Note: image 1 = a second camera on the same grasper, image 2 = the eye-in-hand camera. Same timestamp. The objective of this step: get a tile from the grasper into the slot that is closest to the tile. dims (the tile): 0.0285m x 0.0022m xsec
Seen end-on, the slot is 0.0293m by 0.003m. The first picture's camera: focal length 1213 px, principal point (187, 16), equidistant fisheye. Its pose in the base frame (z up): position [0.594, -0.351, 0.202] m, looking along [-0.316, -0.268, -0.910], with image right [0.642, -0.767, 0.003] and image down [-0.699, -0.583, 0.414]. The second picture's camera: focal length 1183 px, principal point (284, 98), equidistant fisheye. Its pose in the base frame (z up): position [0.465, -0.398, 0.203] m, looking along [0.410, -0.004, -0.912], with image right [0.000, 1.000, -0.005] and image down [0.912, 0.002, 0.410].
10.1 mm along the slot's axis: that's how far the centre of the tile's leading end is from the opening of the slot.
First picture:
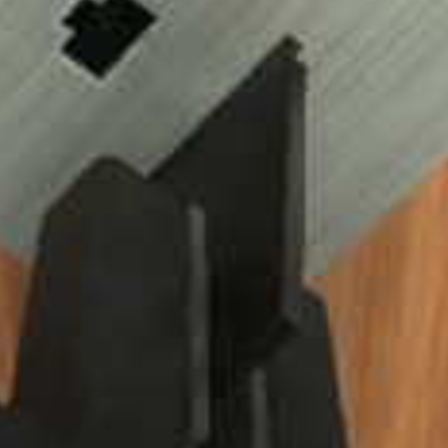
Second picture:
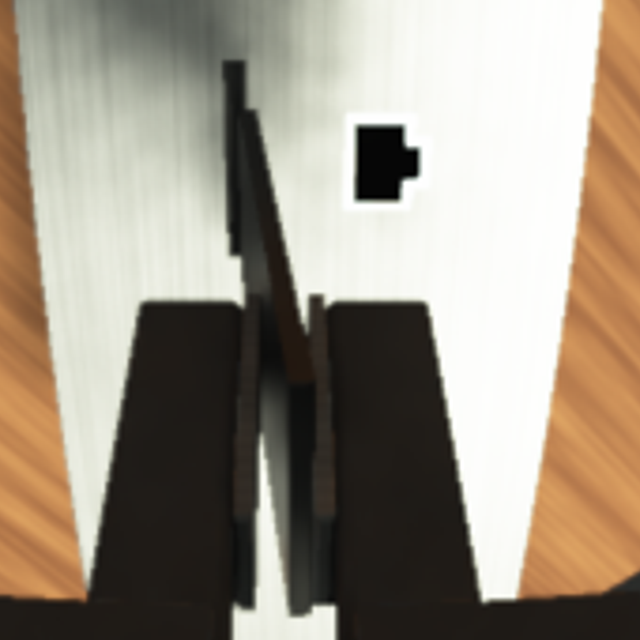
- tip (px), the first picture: (221, 137)
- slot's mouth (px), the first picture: (221, 116)
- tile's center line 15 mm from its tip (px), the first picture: (212, 196)
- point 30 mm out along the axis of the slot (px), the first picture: (228, 248)
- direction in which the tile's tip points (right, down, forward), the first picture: [0.09, -0.35, 0.93]
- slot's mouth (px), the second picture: (236, 163)
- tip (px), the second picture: (249, 213)
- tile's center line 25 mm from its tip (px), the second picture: (268, 324)
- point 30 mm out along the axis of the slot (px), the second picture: (225, 287)
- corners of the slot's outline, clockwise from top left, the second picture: (222, 60), (246, 60), (249, 257), (227, 256)
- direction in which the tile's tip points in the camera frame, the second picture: [-0.11, -0.40, 0.91]
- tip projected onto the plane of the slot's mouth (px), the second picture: (251, 175)
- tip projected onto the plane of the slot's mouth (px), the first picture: (218, 98)
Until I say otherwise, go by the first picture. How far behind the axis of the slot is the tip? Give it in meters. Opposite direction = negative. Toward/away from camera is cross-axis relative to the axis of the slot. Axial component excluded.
-0.003
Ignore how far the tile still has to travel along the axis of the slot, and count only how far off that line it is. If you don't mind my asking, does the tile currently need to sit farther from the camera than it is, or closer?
farther
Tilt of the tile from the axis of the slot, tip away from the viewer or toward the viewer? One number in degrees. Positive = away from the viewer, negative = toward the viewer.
4
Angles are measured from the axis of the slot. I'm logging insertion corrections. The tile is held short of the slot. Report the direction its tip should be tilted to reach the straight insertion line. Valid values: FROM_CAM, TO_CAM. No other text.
TO_CAM
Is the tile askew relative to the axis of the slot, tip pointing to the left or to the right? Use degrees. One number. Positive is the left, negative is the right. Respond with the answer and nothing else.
-5
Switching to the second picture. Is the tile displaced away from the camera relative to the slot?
Yes
